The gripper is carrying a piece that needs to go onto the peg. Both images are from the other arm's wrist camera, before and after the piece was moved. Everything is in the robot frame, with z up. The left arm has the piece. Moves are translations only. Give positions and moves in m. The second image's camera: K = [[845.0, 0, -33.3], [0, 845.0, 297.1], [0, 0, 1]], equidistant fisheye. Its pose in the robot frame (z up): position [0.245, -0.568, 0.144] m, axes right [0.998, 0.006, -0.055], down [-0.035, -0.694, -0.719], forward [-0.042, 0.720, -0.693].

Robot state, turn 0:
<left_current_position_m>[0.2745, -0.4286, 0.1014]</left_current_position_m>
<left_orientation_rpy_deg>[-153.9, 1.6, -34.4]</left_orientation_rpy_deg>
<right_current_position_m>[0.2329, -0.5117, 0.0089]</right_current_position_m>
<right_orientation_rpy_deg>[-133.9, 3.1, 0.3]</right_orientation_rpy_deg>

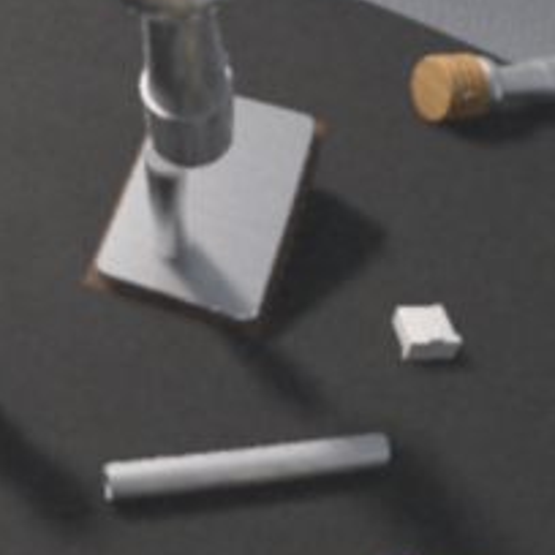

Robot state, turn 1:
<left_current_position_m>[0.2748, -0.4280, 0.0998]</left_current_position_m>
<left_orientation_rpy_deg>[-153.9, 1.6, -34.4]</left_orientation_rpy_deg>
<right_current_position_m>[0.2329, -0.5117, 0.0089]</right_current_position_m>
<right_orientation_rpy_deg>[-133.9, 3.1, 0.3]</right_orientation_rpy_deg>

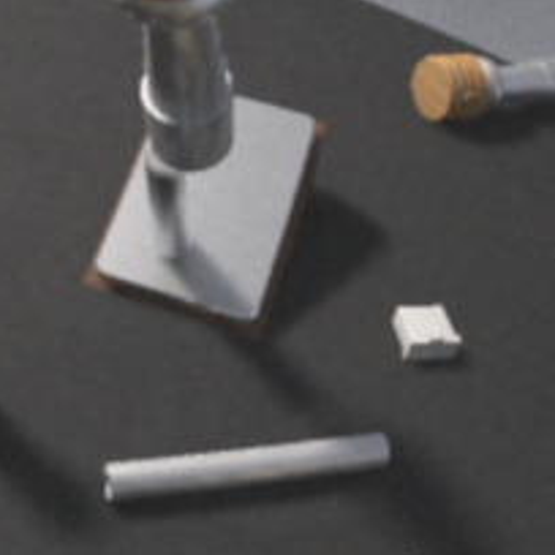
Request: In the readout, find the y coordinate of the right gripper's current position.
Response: -0.5117 m

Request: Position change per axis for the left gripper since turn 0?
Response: [0.0003, 0.0006, -0.0016]

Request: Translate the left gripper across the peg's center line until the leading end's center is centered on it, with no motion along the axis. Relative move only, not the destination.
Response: [-0.0065, 0.0020, -0.0006]
